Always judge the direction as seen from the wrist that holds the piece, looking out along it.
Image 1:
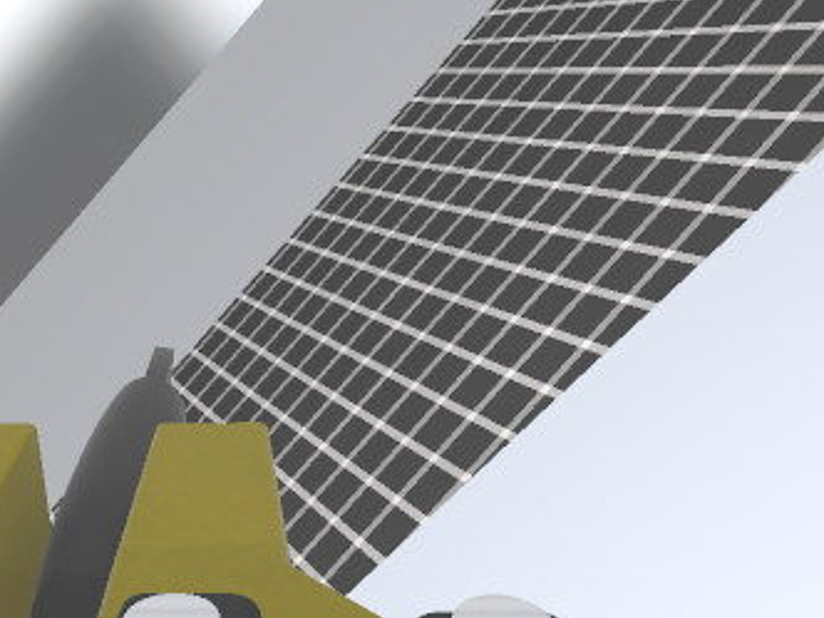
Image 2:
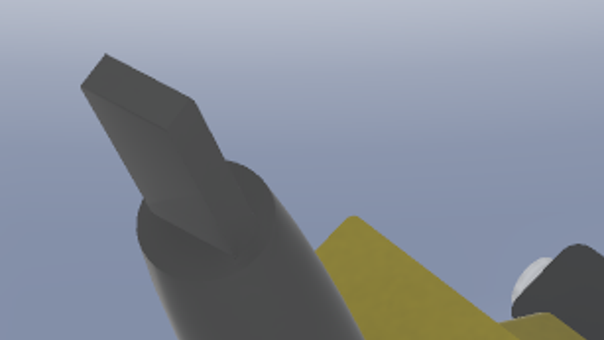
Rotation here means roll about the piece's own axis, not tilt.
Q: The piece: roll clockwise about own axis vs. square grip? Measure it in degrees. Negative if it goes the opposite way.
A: +9
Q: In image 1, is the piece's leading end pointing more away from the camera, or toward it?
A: Away
